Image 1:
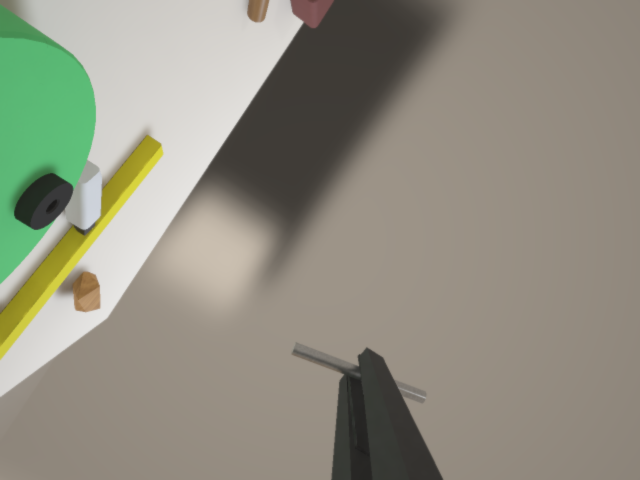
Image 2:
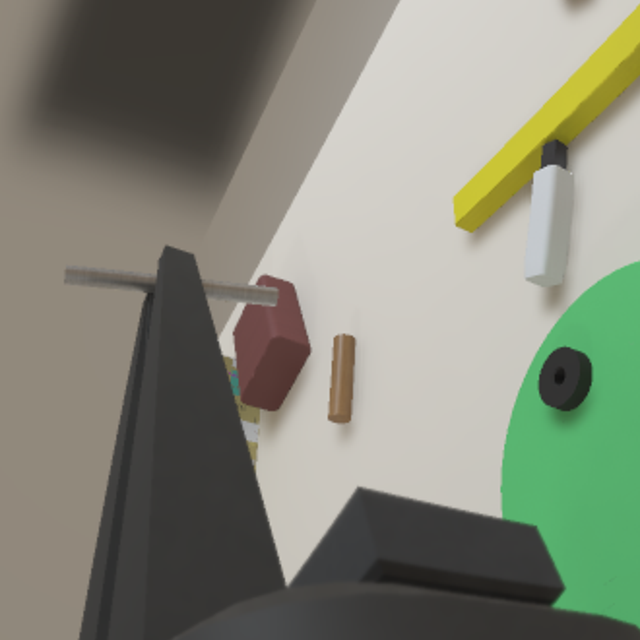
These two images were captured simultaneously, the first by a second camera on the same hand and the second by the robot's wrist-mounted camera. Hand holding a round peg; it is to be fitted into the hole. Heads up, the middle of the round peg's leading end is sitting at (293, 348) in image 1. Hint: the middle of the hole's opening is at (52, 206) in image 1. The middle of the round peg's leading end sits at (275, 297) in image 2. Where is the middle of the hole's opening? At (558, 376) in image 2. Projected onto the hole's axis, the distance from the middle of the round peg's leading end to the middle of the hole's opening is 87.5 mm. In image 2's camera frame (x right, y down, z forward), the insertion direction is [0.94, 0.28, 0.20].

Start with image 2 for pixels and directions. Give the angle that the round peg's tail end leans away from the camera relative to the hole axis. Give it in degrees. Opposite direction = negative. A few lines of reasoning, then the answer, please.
If it were straight, the round peg would be seen about 72° from end-on
It's seen about 78° from end-on
Its tail end leans 78 - 72 = 6° away from the camera, so its leading end points towards the camera
Answer: 6
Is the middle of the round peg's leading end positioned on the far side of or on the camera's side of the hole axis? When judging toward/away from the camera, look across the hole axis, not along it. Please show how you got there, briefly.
Image 2: leading end at (275, 297), hole at (558, 376)
Image 1: leading end at (293, 348), hole at (52, 206)
Let g be the gap along the axis, d the offset away from image 2's camera, and s the offset downward in image 2
s ≈ 3.5 mm
In image 2 it looks 65.9 mm out along the axis: 0.76 g + 0.65 d - 0.01 s = 65.9
In image 1 it looks -1.6 mm across the axis (down is positive): -0.8 d - 0.6 s = -1.6
Solving: g = 87.3 mm, d = -0.6 mm
Answer: camera's side
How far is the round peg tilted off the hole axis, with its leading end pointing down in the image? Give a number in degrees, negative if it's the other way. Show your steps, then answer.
Leading end at (275, 297)
30 mm back along its center line: (146, 283)
If it were straight, that would be at (152, 258)
The difference has a component of 25.6 px down in the image
At about 4.47 px/mm, that's 25.6 / 4.47 = 5.7 mm
Its tail end leans asin(5.7 / 30) = 11° that way, so its leading end points up in the image
Answer: -11
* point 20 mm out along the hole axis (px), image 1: (111, 242)
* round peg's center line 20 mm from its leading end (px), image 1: (348, 368)
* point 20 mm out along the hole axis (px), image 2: (506, 358)
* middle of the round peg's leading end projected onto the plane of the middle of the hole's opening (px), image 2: (555, 389)
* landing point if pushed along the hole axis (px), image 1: (52, 200)
